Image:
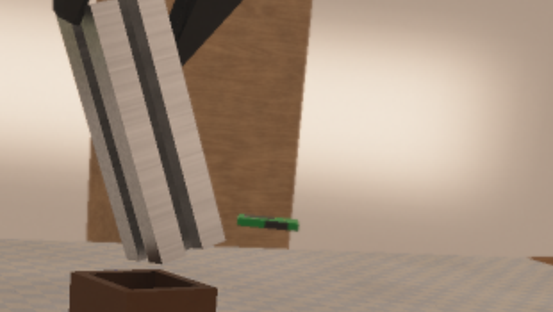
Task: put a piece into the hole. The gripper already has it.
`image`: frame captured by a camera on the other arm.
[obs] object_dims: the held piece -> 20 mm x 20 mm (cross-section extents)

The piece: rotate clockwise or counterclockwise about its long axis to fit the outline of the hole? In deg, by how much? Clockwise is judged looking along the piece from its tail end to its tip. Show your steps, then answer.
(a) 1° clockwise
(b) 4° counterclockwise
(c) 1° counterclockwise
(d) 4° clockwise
Across its tip, its midline runs from (144, 261) to (206, 238)
Matched to the hole, that would run from (145, 262) to (204, 238)
So it's rolled about 4° clockwise
So: b
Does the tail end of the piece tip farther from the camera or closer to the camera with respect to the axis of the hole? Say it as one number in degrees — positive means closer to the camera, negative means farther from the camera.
+3
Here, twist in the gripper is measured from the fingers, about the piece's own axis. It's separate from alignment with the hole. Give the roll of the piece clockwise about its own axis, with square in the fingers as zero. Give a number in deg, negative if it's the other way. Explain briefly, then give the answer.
Across its tip, its midline runs from (144, 261) to (206, 238)
Square in the fingers, that would run from (150, 262) to (199, 238)
So it's rolled about 17° clockwise
So: +17
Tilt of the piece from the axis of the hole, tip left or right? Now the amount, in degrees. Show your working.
Tip at (175, 250)
50 mm back along its center line: (123, 60)
If it were straight, that would be at (188, 56)
The difference has a component of 64.3 px left
At about 3.98 px/mm, that's 64.3 / 3.98 = 16.2 mm
Its tail end leans asin(16.2 / 50) = 19° that way, so its tip points right
So: right, 19°
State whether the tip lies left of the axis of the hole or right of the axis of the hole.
right
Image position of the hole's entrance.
(144, 279)
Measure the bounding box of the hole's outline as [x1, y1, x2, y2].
[87, 271, 200, 289]
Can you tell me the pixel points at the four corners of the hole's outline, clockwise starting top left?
(87, 273), (155, 271), (200, 286), (131, 289)
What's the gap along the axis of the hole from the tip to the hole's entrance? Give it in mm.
8.1 mm
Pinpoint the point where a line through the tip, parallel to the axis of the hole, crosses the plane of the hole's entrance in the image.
(173, 279)
